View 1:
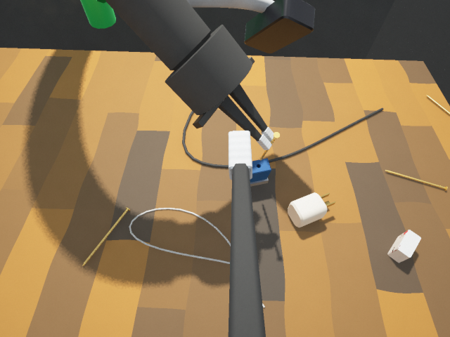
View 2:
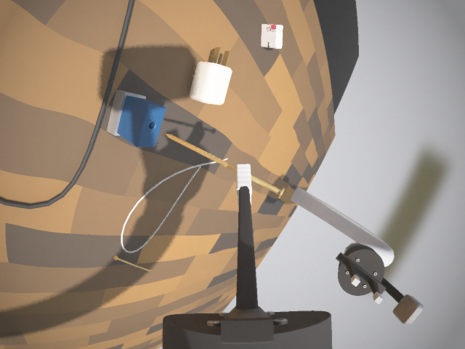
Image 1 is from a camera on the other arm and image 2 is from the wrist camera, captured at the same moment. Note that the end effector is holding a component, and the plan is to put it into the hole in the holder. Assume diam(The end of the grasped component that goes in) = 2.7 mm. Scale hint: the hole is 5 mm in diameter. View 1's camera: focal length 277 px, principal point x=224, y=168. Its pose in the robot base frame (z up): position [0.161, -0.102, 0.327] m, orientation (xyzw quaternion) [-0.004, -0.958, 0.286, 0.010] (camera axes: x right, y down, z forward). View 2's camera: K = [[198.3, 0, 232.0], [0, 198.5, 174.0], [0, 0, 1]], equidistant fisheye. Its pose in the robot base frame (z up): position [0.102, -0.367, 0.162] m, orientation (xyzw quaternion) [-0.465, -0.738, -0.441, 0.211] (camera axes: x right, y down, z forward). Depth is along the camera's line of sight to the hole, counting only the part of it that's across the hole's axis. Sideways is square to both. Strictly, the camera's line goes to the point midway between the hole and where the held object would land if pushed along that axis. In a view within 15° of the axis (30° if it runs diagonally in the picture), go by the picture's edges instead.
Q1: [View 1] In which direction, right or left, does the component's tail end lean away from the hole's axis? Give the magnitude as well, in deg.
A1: 4° right
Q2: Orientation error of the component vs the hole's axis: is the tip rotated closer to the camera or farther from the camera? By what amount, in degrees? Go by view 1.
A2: 8° farther
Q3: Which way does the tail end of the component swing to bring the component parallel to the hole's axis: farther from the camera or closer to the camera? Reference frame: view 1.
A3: Farther
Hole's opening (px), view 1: x=258, y=165
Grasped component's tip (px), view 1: x=260, y=160
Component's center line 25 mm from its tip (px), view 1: x=264, y=153
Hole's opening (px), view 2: x=152, y=125
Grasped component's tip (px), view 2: x=165, y=133
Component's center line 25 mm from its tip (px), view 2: x=195, y=149
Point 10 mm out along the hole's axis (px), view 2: x=161, y=130
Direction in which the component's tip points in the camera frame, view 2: [-0.86, -0.45, 0.24]
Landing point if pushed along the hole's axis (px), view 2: x=151, y=126
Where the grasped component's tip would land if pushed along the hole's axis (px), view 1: x=258, y=165
